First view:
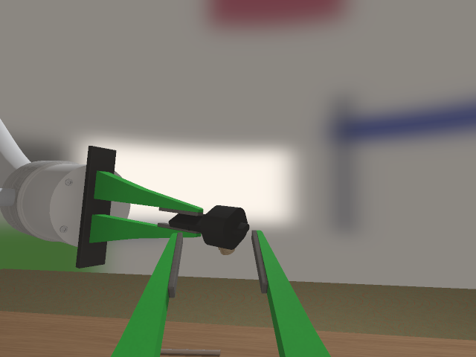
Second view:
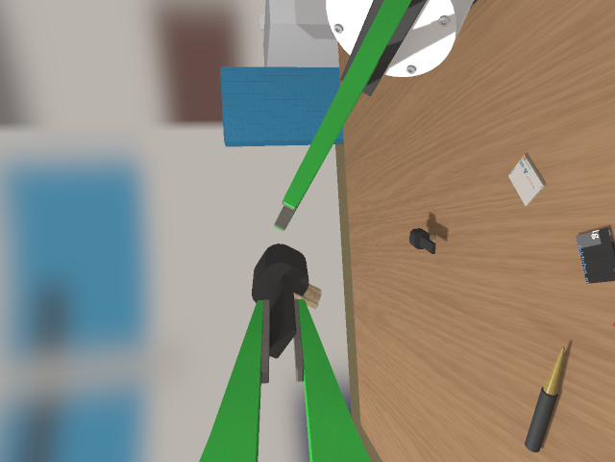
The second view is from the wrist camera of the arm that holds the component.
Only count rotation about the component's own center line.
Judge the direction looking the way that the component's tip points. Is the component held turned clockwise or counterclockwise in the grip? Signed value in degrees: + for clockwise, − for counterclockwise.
31
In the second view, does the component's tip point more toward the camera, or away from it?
away
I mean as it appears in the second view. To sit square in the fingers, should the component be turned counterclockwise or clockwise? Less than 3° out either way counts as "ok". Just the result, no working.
counterclockwise
